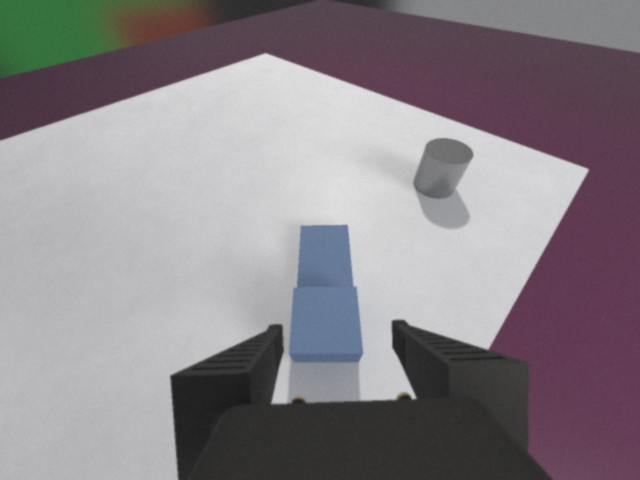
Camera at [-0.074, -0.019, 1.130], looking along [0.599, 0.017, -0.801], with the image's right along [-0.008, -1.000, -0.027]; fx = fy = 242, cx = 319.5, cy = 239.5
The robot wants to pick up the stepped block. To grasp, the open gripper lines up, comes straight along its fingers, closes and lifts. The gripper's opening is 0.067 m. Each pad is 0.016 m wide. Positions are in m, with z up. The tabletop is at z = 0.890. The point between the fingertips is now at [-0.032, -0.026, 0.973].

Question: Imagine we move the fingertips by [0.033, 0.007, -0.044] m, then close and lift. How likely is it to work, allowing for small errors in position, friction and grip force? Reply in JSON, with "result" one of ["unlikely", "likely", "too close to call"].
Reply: {"result": "too close to call"}

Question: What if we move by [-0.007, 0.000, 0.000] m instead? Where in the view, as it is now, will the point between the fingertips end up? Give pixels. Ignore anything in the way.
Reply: [338, 348]

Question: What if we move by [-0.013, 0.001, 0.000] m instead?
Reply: [336, 360]

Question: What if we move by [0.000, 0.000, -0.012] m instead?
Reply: [336, 341]

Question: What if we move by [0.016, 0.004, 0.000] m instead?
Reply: [329, 311]

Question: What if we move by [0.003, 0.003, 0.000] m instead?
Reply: [331, 331]

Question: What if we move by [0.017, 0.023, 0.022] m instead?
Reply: [297, 296]

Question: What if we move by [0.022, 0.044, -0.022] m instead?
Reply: [277, 314]

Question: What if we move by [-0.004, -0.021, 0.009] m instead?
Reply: [374, 338]
